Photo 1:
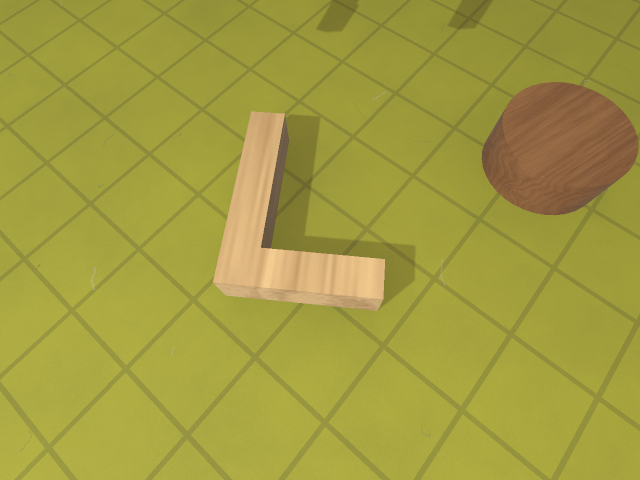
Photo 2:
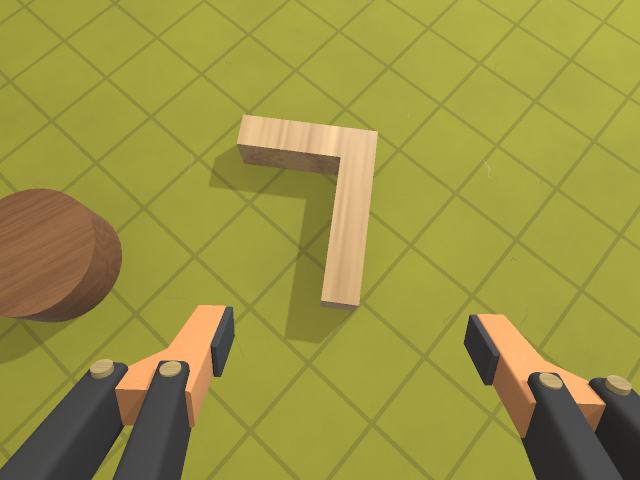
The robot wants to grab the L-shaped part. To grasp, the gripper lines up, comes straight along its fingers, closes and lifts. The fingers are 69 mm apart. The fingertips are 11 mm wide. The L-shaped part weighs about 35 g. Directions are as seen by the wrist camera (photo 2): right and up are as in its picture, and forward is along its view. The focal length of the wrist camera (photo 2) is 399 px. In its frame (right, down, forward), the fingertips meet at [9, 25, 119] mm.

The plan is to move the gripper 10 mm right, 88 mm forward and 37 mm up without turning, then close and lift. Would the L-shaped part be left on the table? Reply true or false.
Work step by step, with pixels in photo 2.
Open fingertips: [290, 215] and [423, 220]
Their height above the table: 13 mm
Way in: clear.
The fingers overlap it by 16 mm from their tips.
Width at the pads: 17 mm
Once gripped, the pads press on it head-on.
Weight: about 35 g
Center of mass: [327, 190]
The pads can hold that.
Answer: false
